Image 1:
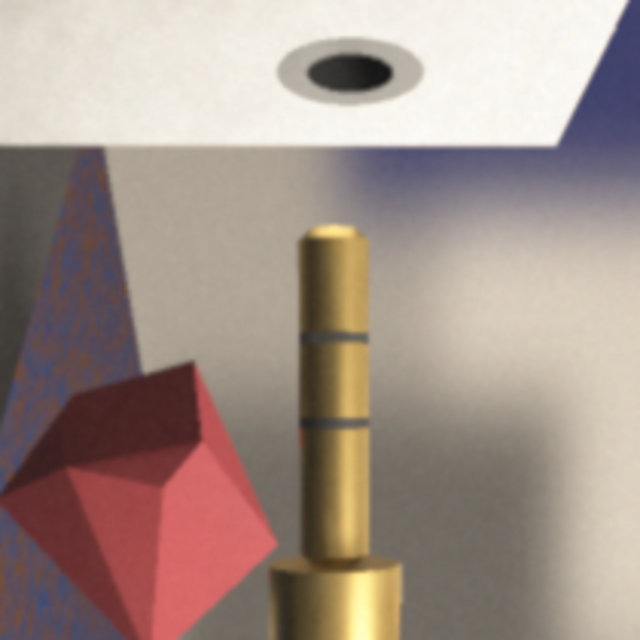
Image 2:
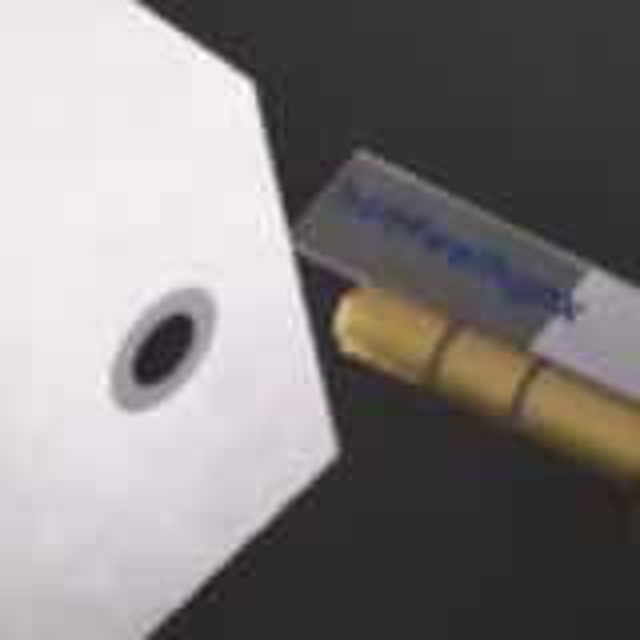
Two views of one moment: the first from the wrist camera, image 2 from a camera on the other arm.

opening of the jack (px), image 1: (350, 73)
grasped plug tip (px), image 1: (333, 230)
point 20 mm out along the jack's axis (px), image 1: (350, 330)
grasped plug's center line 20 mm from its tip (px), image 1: (334, 455)
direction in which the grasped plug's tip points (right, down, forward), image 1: [0.00, -0.99, -0.16]
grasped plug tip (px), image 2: (352, 309)
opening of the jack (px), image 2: (163, 349)
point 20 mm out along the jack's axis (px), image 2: (349, 487)
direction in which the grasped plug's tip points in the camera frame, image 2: [-0.86, -0.44, 0.27]
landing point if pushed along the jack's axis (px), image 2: (279, 257)
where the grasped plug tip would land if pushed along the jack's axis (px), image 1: (333, 139)
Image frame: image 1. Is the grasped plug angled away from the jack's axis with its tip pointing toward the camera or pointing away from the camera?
toward
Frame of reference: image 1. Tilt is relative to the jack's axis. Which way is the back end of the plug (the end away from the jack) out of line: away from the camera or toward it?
Away from the camera
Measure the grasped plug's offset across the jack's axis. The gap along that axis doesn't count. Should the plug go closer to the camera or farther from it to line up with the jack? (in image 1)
Closer
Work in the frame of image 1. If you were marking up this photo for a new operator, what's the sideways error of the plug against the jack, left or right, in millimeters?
Left, 1.4 mm
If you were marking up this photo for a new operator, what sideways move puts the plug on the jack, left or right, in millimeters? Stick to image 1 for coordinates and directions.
Right, 1.4 mm
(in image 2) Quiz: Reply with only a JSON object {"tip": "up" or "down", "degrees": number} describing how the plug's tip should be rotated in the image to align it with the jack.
{"tip": "up", "degrees": 9}
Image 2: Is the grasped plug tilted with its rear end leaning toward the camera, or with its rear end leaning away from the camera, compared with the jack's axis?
away
